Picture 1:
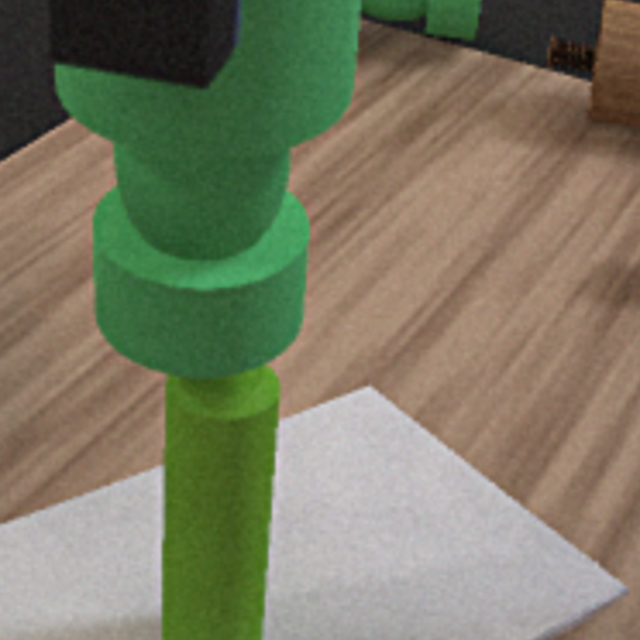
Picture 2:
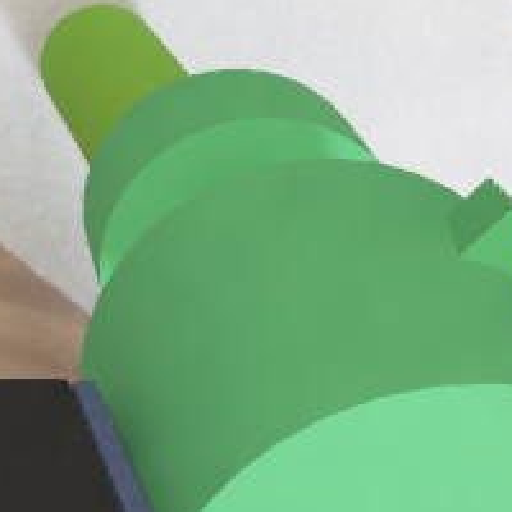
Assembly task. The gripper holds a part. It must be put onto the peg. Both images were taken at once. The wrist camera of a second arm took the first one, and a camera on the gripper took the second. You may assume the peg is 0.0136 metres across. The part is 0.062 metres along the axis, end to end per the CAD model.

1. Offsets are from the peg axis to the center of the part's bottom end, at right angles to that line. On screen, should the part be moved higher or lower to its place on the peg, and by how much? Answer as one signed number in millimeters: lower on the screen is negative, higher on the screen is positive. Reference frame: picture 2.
-3.3 mm
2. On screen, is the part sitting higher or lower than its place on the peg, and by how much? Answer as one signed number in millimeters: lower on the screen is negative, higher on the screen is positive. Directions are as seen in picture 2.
+3.3 mm
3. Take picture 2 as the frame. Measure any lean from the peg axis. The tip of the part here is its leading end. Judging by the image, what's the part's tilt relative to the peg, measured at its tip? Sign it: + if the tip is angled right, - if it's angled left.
5°
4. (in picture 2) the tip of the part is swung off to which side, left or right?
right
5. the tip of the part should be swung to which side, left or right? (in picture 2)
left
